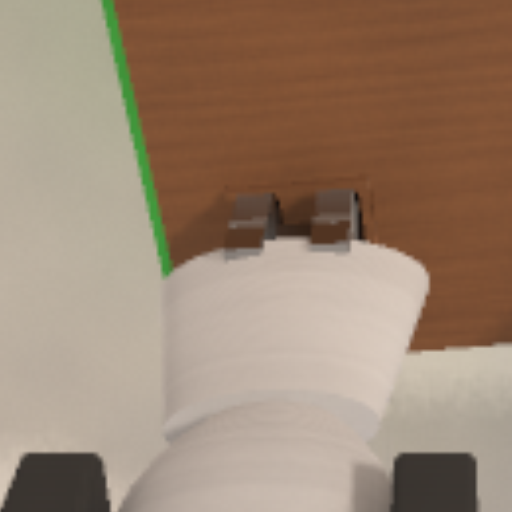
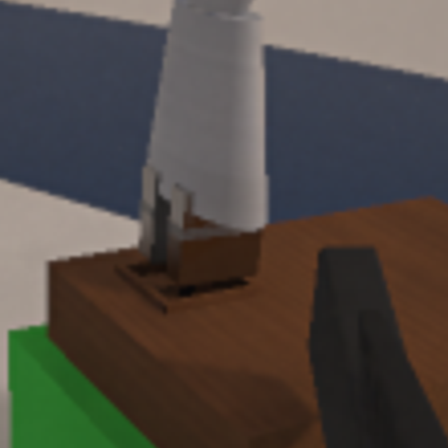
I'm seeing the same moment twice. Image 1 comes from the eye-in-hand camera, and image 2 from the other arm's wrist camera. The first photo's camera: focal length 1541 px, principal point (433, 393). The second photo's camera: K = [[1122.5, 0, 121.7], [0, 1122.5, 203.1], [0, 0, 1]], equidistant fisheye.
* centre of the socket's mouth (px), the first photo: (307, 250)
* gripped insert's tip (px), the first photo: (302, 242)
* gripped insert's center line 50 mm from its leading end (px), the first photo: (259, 500)
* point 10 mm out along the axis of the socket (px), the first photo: (300, 293)
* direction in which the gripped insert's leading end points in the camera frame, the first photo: [0.00, -0.53, 0.85]
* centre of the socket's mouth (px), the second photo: (187, 275)
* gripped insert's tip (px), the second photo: (197, 265)
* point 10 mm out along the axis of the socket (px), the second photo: (190, 211)
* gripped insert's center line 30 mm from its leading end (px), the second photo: (212, 67)
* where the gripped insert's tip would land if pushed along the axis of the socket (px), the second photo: (196, 272)
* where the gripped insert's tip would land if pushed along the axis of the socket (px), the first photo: (303, 237)

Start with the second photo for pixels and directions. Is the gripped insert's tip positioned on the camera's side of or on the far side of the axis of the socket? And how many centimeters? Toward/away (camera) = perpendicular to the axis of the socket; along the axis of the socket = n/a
far side, 0.11 cm

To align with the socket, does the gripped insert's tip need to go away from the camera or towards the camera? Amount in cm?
towards, 0.11 cm

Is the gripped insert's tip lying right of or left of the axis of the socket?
right

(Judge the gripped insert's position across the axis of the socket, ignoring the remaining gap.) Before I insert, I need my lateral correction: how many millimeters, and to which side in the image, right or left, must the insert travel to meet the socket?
1.4 mm, left

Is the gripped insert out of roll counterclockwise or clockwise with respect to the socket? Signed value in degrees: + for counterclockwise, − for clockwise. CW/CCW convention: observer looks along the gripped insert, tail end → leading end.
-2

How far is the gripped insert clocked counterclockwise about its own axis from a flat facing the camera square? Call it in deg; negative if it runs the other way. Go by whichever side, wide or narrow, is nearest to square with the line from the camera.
30

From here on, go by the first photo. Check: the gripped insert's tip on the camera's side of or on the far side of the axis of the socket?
camera's side

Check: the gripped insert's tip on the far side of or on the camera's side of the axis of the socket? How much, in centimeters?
camera's side, 0.16 cm
